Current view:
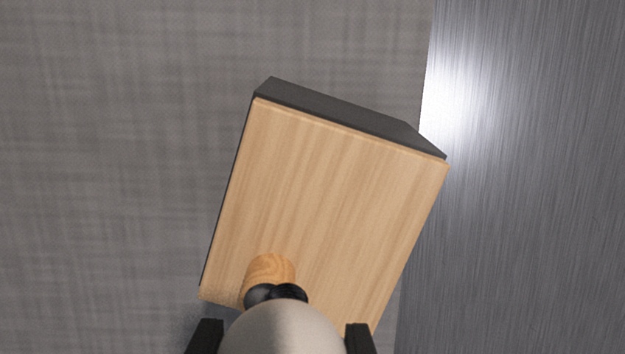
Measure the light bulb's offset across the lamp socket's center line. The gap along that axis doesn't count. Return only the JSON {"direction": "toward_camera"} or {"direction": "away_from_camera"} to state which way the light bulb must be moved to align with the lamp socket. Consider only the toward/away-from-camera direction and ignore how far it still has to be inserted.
{"direction": "away_from_camera"}

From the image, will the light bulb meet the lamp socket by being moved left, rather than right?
Yes

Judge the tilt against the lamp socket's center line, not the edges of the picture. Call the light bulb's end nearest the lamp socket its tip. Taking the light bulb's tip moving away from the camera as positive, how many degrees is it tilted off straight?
8°

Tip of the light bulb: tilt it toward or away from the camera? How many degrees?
Toward, 8°

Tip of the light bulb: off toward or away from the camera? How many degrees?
Away, 8°
